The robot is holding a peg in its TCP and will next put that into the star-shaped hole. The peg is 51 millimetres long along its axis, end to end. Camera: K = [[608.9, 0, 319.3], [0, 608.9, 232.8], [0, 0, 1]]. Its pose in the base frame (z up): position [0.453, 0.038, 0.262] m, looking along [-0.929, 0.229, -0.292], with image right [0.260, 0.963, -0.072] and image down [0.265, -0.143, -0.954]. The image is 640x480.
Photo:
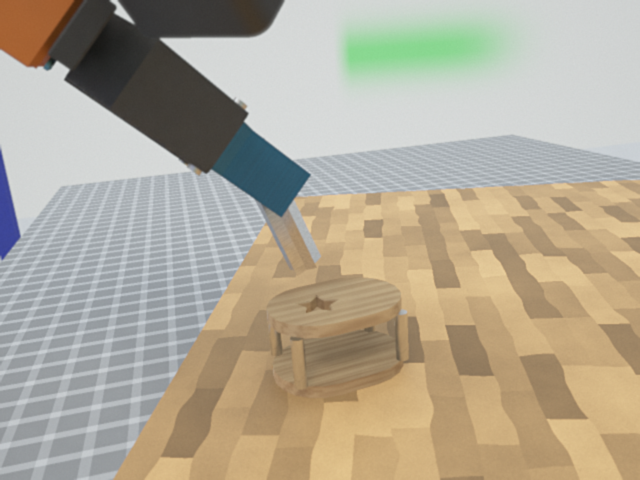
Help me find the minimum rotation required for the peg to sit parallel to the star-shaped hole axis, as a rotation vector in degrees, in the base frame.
[-20, -2, 0]
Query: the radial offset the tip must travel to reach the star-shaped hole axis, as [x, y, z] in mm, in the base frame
[-0.6, 3.5, 0.0]
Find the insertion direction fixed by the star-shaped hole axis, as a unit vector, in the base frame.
[0.00, 0.00, -1.00]
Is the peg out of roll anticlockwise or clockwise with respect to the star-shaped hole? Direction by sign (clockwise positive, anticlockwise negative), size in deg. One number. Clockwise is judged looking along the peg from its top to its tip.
0
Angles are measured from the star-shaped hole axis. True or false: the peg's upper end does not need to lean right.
false
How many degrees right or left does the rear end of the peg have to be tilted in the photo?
19° right.
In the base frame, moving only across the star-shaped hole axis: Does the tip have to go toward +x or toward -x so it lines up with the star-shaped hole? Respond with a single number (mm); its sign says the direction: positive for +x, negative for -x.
-1
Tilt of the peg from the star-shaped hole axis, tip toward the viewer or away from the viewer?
Away
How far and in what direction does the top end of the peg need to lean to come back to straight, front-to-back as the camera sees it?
7° away from the camera
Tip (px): (306, 265)
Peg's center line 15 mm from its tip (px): (289, 232)
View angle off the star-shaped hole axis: 66°
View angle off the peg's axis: 65°
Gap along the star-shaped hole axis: 17 mm
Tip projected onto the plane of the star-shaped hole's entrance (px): (309, 306)
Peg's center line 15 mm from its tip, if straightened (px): (302, 227)
